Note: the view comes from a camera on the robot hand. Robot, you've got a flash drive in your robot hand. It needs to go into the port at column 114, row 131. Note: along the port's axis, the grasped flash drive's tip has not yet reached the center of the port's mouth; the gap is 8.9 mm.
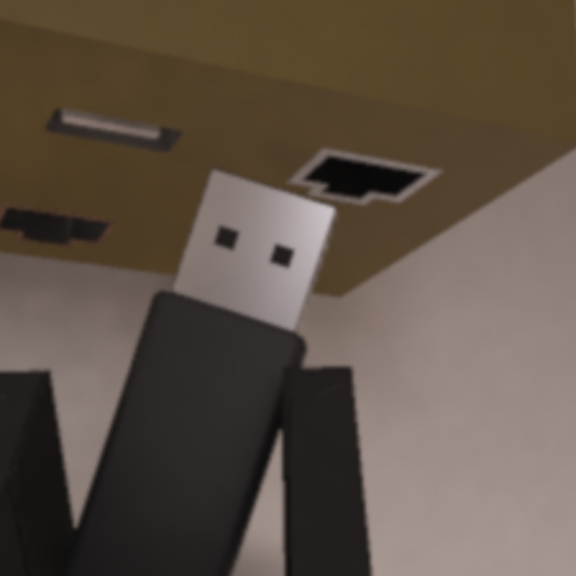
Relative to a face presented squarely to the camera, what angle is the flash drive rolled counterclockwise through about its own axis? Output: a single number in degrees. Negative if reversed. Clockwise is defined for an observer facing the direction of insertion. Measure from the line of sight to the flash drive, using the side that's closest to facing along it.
7
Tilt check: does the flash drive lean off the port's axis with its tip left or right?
Right
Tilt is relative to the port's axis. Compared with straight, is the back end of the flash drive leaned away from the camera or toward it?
Away from the camera
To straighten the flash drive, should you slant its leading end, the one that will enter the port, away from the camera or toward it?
away
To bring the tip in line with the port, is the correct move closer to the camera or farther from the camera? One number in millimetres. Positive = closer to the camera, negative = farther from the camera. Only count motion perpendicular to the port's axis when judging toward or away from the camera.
-7
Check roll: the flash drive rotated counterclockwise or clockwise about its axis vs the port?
Counterclockwise
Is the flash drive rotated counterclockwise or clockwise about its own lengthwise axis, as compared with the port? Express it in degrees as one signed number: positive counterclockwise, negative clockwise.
25
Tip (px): (275, 192)
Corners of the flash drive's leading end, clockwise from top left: (211, 165), (338, 206), (337, 217), (216, 178)
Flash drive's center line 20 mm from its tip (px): (206, 399)
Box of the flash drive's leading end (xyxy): [211, 165, 338, 217]
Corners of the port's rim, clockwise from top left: (55, 107), (184, 131), (167, 153), (43, 131)
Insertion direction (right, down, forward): [0.00, -0.99, 0.17]
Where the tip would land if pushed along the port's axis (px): (275, 101)
